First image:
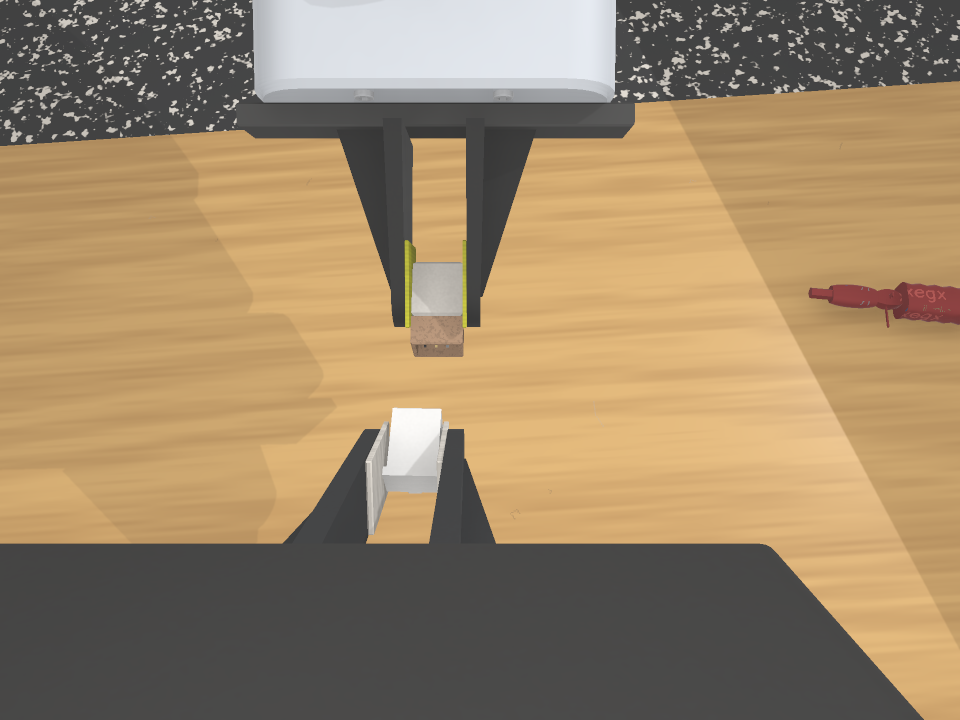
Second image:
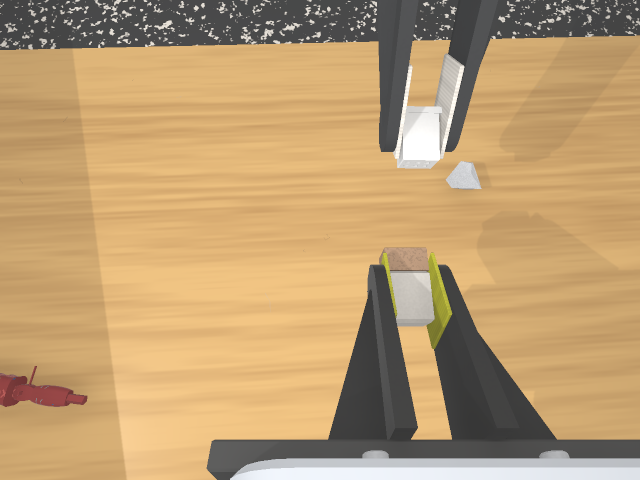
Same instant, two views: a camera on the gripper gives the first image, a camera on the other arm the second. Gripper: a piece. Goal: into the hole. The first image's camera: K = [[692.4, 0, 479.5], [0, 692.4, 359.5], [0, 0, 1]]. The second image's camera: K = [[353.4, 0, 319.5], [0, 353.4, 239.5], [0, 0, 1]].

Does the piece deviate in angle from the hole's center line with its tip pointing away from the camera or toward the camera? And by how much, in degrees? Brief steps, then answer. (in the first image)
Tip at [418, 416]
10 mm back along its center line: [415, 455]
If it were straight, that would be at [417, 459]
The difference has a component of 2.1 px toward the camera
At about 0.85 px/mm, that's 2.1 / 0.85 = 2.5 mm
Its back end leans asin(2.5 / 10) = 14° that way, so its tip points away from the camera
Answer: 14° away
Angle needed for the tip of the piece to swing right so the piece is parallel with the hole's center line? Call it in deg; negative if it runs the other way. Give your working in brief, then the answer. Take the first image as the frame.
Tip at [418, 416]
10 mm back along its center line: [415, 455]
If it were straight, that would be at [417, 459]
The difference has a component of 1.8 px left
At about 4.44 px/mm, that's 1.8 / 4.44 = 0.4 mm
Its back end leans asin(0.4 / 10) = 2° that way, so its tip points right
Answer: -2
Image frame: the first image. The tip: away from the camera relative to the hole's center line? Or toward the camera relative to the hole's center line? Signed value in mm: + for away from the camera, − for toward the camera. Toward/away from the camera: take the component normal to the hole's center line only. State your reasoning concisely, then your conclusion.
The first image: tip at [418, 416], hole at [437, 350]
The second image: tip at [417, 164], hole at [401, 252]
Let g be the gap along the axis, d the offset away from the first image's camera, and s the offset to the right in the first image
s ≈ -4.3 mm
In the first image it looks 15.4 mm out along the axis: 0.94 g + 0.34 d = 15.4
In the second image it looks 27.0 mm out along the axis: 0.95 g - 0.31 d + 0.05 s = 27.0
Solving: g = 22.8 mm, d = -17.8 mm
Answer: -17.8
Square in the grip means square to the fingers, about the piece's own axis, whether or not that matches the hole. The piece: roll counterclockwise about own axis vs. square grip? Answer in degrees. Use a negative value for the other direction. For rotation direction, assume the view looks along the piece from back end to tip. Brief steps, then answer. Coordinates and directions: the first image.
Across its tip, its midline runs from [394, 415] to [442, 416]
Square in the fingers, that would run from [394, 416] to [442, 416]
So it's rolled about 0°
Answer: 0
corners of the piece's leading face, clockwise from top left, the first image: [392, 407], [441, 408], [443, 425], [396, 424]
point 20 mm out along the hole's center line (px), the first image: [436, 423]
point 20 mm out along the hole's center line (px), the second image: [397, 199]
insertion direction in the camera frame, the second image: [0.00, 0.94, -0.35]
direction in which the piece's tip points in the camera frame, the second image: [-0.02, 0.99, -0.11]
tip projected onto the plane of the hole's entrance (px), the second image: [425, 232]
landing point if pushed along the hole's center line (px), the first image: [421, 325]
